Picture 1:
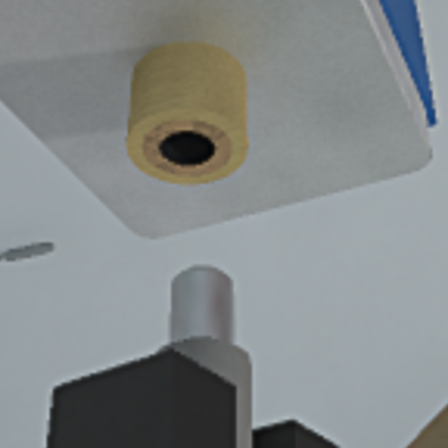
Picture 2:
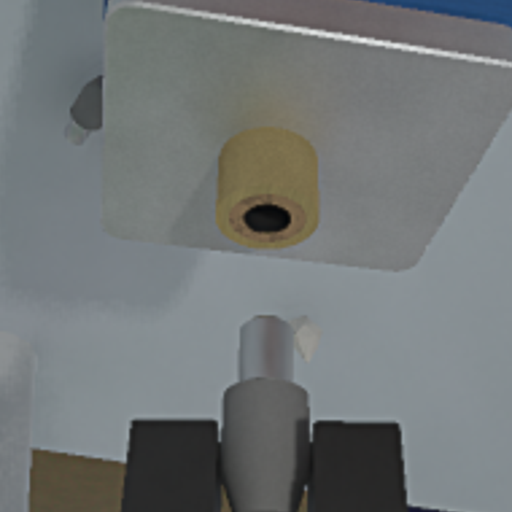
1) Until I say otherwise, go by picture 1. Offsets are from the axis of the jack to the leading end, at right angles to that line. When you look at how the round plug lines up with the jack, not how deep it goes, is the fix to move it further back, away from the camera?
Yes
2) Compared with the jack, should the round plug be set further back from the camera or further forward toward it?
Further back
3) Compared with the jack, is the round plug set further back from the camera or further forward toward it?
Further forward
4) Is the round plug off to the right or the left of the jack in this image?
The right
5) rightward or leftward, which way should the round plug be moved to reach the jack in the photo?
leftward
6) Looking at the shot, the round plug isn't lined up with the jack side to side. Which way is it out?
Right
